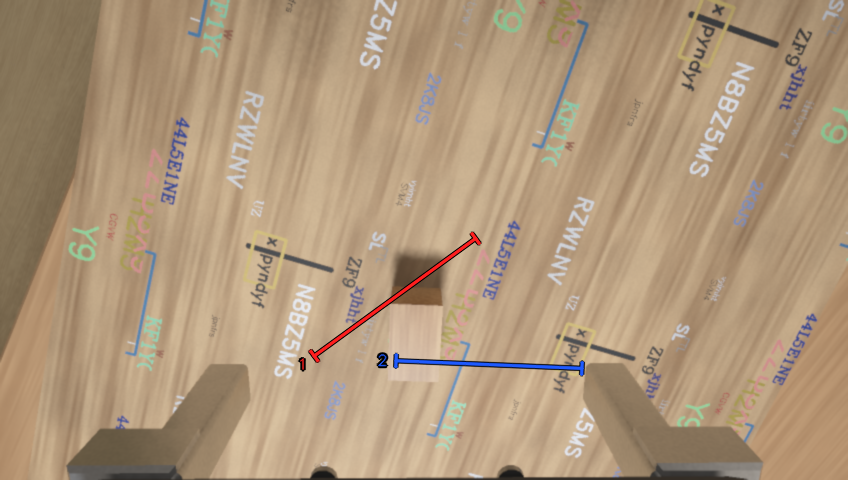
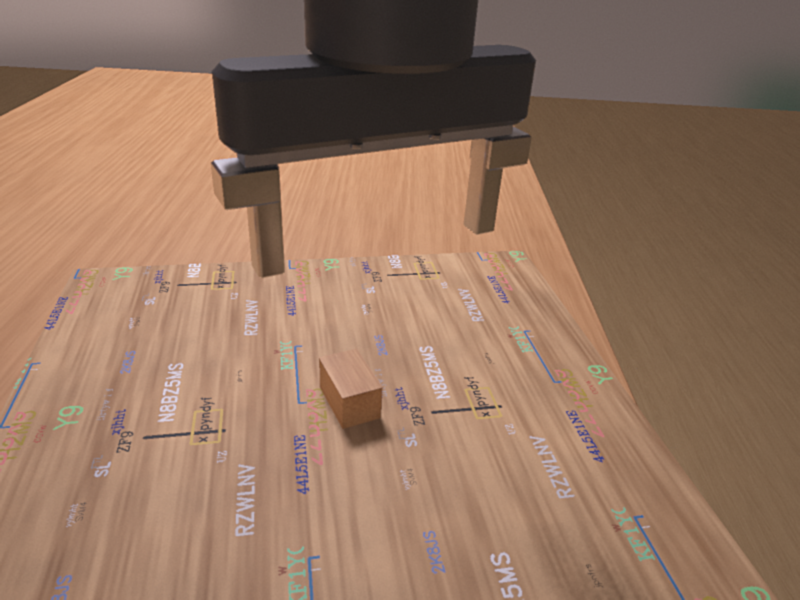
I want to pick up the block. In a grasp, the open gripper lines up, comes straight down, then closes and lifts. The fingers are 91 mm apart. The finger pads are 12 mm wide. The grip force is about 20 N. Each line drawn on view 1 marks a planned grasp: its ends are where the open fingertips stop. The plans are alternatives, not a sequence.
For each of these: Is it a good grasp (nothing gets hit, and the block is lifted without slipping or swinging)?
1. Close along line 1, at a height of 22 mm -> No
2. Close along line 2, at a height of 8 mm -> No
